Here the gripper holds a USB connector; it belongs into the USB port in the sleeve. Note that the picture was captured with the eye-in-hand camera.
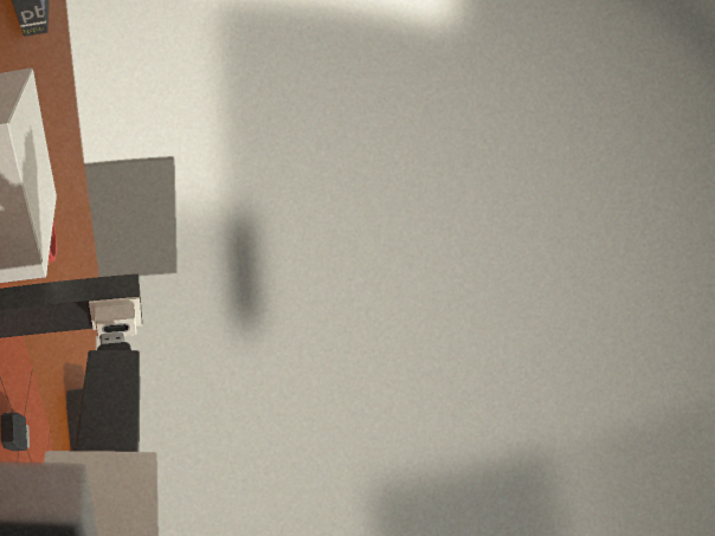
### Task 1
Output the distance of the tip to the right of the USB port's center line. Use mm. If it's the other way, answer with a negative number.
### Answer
-2
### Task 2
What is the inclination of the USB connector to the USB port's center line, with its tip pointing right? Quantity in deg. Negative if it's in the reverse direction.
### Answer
-6
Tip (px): (111, 335)
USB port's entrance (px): (116, 328)
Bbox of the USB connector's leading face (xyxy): [99, 331, 123, 339]
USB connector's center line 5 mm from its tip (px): (113, 344)
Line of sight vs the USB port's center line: 38°
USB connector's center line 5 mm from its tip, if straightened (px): (111, 344)
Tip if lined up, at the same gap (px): (116, 333)
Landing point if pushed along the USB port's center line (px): (111, 330)
